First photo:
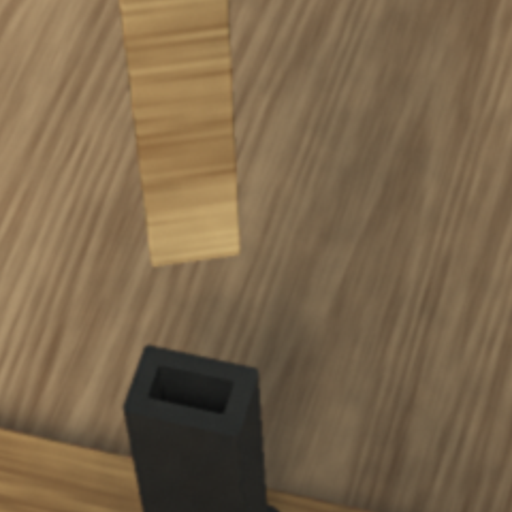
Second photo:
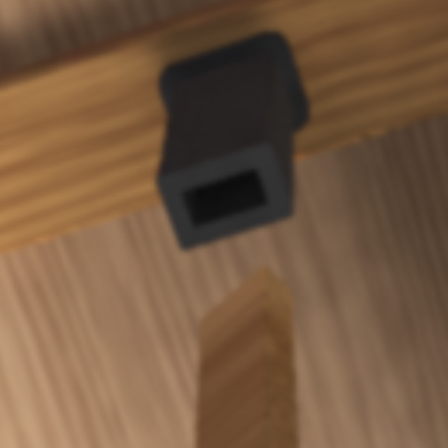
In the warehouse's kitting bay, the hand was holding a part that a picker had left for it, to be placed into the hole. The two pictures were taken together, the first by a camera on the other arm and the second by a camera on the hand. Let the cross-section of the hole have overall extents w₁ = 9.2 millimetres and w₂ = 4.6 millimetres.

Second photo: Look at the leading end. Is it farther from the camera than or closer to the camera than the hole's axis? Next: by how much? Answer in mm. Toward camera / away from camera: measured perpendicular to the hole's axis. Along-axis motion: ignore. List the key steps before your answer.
The second photo: leading end at (246, 307), hole at (224, 197)
The first photo: leading end at (193, 242), hole at (190, 389)
Let g be the gap along the axis, d the offset away from the second photo's camera, and s the offset to the right in the second photo
s ≈ 3.2 mm
In the second photo it looks 10.6 mm out along the axis: 0.32 g + 0.95 d - 0.02 s = 10.6
In the first photo it looks 14.5 mm out along the axis: 0.51 g - 0.6 d - 0.62 s = 14.5
Solving: g = 32.6 mm, d = 0.2 mm
Answer: farther, 0.2 mm
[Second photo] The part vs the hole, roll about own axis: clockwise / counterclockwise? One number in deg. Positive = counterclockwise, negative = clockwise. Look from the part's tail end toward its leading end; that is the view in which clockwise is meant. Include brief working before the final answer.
Across its leading end, its midline runs from (213, 335) to (278, 278)
Matched to the hole, that would run from (204, 320) to (288, 293)
So it's rolled about 24° counterclockwise
Answer: 24
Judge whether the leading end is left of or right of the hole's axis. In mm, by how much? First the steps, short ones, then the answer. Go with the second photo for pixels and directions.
Leading end at (246, 307), hole at (224, 197)
Gap along the axis ≈ 32.6 mm
Pushed straight in, it lands at (252, 201)
Its miss has a component of 28.0 px right
Scale that way ≈ 8.76 px/mm
Offset = 28.0 / 8.76 = 3.2 mm
Answer: right, 3.2 mm
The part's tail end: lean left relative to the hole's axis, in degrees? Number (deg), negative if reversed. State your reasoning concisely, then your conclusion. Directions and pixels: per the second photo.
Leading end at (246, 307)
30 mm back along its center line: (245, 432)
If it were straight, that would be at (238, 432)
The difference has a component of 7.4 px right
At about 11.25 px/mm, that's 7.4 / 11.25 = 0.7 mm
Its tail end leans asin(0.7 / 30) = 1° that way, so its leading end points left
Answer: -1
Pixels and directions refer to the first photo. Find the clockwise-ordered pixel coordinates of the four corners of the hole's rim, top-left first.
(158, 364), (234, 381), (223, 414), (146, 397)
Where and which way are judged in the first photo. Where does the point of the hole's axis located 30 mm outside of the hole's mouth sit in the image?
(171, 240)
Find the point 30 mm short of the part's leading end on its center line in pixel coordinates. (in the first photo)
(177, 48)
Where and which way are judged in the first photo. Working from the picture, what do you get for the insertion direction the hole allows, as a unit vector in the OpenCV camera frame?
[0.02, 0.53, 0.85]
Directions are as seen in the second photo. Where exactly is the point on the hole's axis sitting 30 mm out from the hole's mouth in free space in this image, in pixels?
(215, 293)
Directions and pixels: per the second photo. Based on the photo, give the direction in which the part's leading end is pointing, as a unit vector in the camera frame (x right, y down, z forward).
[0.00, -0.47, 0.88]
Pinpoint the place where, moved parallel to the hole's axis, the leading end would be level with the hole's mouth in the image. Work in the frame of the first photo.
(211, 405)
